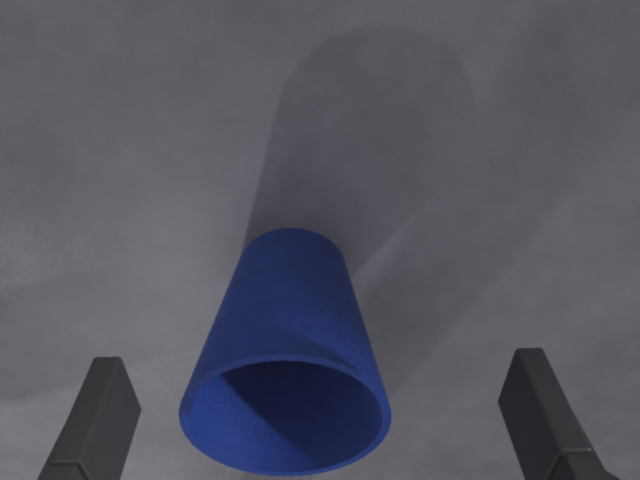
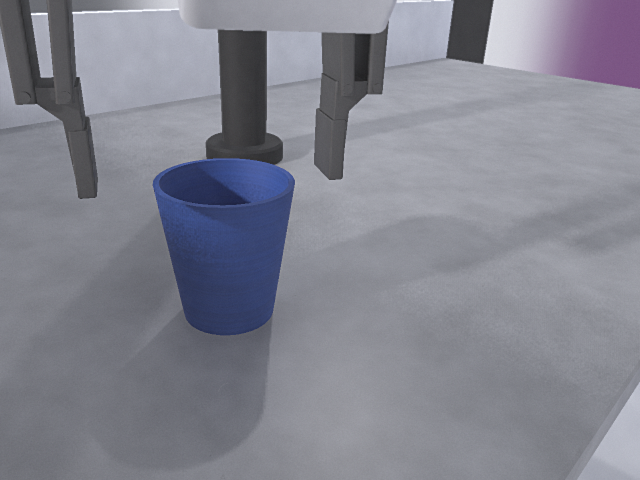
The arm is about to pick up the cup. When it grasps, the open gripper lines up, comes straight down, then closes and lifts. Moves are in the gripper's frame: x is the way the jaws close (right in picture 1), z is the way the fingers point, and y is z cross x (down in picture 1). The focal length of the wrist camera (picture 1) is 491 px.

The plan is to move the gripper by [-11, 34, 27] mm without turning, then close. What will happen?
It's held firmly, and lifts cleanly.
